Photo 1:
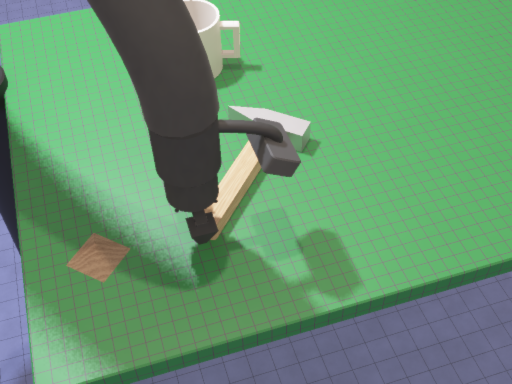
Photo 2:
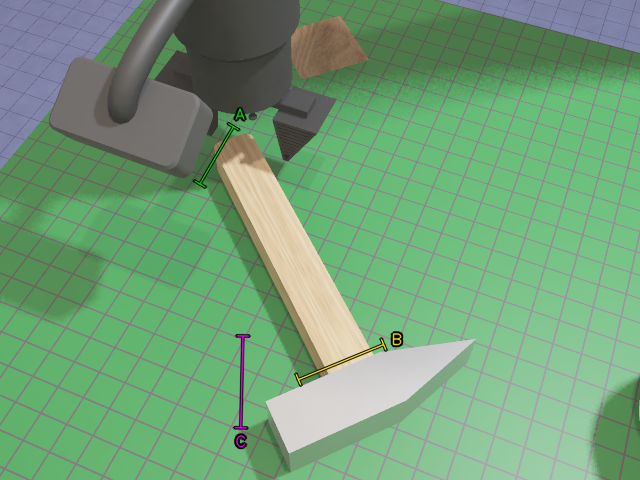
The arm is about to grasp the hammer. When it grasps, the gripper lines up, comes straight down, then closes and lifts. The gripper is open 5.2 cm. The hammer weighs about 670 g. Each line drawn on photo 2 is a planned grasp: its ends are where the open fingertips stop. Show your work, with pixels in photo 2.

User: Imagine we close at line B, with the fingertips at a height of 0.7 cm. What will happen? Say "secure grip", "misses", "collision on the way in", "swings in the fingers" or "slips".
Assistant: Open fingertips: (298, 379) and (383, 344)
Way in: clear.
The fingers overlap it by 1.6 cm from their tips.
Width at the pads: 2.6 cm
Once gripped, the pads press on it head-on.
Weight: about 670 g
Center of mass: (351, 385), 1.8 cm horizontally from the middle of where it's gripped
The pads can hold that.
Answer: secure grip
